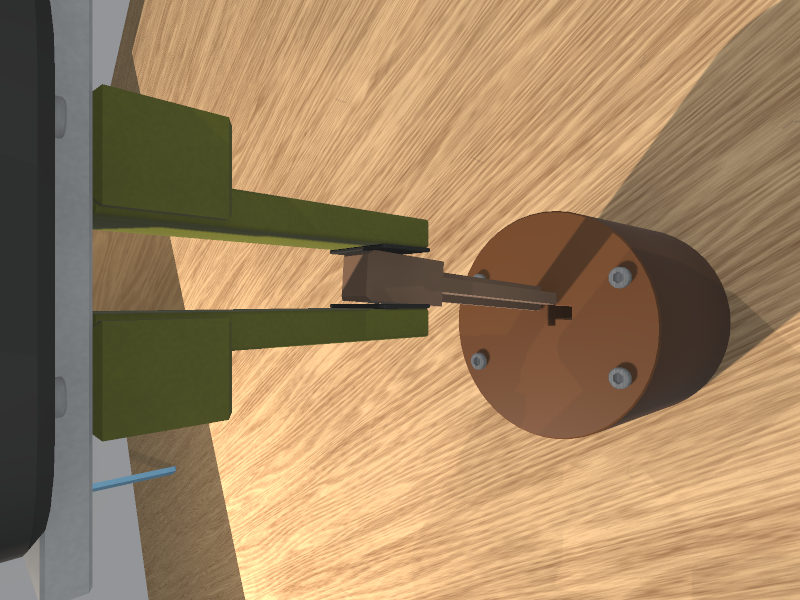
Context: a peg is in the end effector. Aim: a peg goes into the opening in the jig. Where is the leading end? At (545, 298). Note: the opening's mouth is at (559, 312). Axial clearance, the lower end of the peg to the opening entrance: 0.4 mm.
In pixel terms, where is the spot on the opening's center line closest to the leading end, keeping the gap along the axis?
(559, 312)
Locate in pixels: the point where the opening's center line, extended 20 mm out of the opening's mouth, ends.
(524, 313)
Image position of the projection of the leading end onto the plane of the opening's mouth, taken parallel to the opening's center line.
(546, 298)
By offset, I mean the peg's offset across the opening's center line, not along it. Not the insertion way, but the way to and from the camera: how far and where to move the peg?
5 mm closer to the camera
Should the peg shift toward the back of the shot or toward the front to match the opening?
Toward the front
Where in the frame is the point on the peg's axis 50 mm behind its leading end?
(444, 286)
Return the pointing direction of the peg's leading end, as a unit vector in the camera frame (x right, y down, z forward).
[0.75, 0.07, 0.66]
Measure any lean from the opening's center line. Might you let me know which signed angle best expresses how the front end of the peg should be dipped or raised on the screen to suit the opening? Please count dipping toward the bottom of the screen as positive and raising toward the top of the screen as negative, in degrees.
-4°
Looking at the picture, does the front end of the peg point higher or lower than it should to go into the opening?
lower
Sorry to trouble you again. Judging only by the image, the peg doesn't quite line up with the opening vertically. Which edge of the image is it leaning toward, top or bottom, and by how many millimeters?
Top, 5 mm
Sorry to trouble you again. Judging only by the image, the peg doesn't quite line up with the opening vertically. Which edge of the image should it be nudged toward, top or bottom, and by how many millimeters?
Bottom, 5 mm
